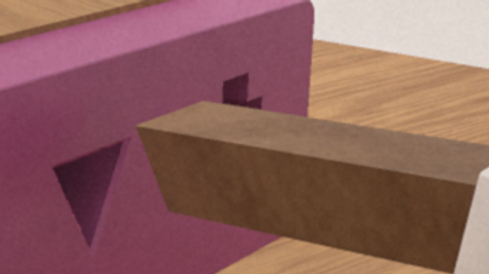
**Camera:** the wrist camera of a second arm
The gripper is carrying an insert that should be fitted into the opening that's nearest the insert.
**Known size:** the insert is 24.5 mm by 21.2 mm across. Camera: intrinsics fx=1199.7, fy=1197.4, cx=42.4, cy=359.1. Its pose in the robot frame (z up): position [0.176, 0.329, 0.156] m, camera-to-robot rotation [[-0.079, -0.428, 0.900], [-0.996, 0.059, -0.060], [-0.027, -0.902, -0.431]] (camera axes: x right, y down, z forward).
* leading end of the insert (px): [169, 146]
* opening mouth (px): [92, 187]
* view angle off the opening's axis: 54 deg
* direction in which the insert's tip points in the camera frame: [-0.77, -0.26, 0.58]
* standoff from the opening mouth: 16.7 mm
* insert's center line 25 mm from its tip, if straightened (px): [276, 166]
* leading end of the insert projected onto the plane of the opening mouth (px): [105, 134]
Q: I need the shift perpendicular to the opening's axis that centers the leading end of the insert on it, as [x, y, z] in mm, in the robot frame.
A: [-3.2, 3.1, -10.7]
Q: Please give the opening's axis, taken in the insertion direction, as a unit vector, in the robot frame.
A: [0.70, 0.72, 0.00]
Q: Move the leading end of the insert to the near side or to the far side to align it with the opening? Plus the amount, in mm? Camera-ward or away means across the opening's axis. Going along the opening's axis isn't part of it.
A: 0.5 mm to the near side
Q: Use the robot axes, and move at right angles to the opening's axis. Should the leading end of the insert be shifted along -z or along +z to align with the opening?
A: -z
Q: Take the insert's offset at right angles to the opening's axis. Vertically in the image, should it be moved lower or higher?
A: Lower
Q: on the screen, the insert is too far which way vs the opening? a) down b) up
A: b
